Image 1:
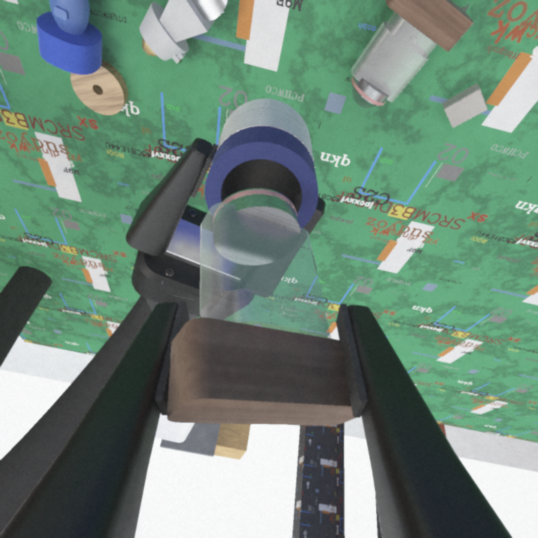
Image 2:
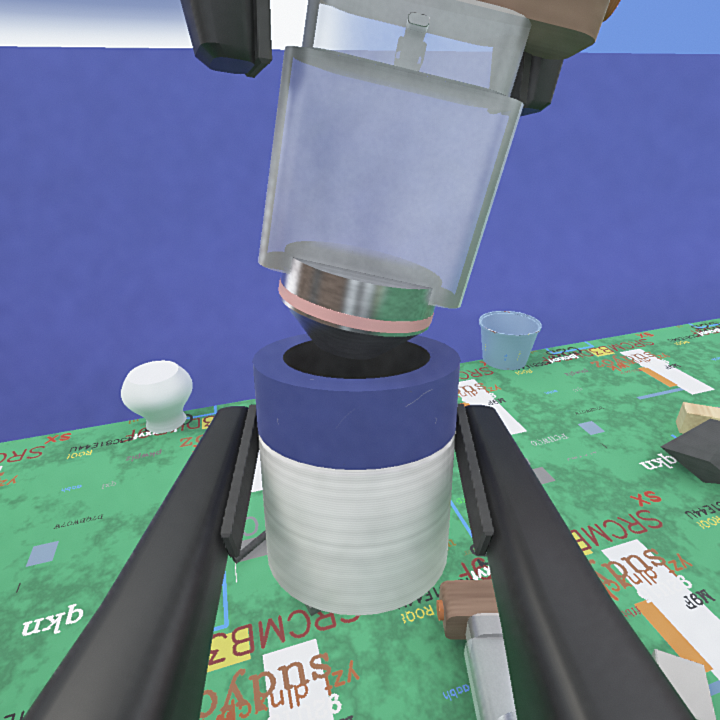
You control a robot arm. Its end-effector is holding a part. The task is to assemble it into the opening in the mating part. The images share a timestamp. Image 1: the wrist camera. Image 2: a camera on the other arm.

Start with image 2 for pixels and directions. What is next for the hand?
Tilt the part's tail end 12° to the left and 6° away from the viewer, pivoting on its tip. Move the part 1.9 mm to the right and 2.5 mm away from the viewer. Then push it straight in.
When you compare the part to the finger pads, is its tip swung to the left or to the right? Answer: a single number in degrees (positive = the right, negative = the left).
-7
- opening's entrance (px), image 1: (261,197)
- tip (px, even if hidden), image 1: (253,205)
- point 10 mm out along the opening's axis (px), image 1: (260,212)
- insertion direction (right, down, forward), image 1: [0.03, -0.67, 0.74]
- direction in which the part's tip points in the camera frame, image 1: [-0.11, -0.80, 0.59]
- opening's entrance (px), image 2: (356,354)
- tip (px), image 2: (347,343)
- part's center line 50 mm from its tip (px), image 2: (409,56)
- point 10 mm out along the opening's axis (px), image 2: (356,306)
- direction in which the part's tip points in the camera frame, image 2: [-0.21, 0.89, 0.40]
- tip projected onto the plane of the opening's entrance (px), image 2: (347,357)
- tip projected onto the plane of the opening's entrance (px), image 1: (253,200)
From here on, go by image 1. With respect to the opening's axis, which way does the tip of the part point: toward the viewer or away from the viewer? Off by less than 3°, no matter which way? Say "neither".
toward
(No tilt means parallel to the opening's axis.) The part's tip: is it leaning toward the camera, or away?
toward
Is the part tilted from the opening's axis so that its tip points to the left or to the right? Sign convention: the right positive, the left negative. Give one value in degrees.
-9
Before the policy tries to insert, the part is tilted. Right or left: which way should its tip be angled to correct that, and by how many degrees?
Right, 9 degrees
